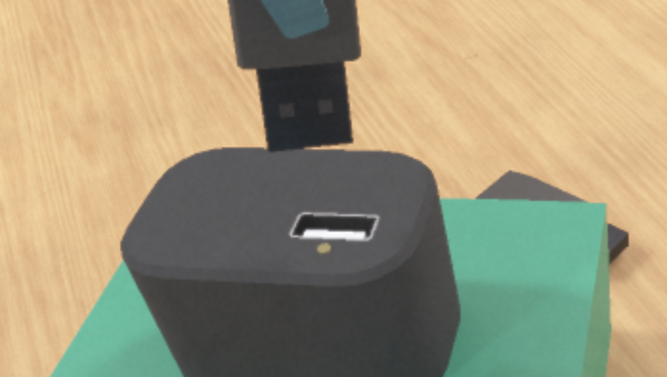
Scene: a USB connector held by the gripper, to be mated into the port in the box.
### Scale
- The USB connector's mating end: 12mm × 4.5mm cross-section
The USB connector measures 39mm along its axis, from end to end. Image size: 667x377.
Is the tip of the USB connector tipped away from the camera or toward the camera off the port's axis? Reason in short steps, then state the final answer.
If it were straight, the USB connector would be seen about 56° from end-on
It's seen about 74° from end-on
Its rear end leans 74 - 56 = 18° away from the camera, so its tip points toward the camera
So: Toward
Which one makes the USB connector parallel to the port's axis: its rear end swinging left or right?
Left
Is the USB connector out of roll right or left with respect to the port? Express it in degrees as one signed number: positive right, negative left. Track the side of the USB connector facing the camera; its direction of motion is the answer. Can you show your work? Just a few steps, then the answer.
Across its tip, its midline runs from [267, 148] to [352, 139]
Matched to the port, that would run from [270, 143] to [350, 144]
So it's rolled about 25° right
So: 25
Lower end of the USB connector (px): [310, 144]
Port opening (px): [334, 226]
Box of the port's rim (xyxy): [291, 214, 377, 238]
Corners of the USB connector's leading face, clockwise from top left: [266, 144], [350, 135], [353, 143], [267, 153]
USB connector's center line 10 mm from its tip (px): [301, 74]
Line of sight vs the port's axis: 51°
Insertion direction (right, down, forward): [0.09, 0.71, 0.70]
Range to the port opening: 15.5 cm
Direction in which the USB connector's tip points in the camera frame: [0.04, 0.91, 0.41]
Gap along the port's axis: 15.8 mm
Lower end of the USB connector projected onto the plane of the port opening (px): [334, 226]
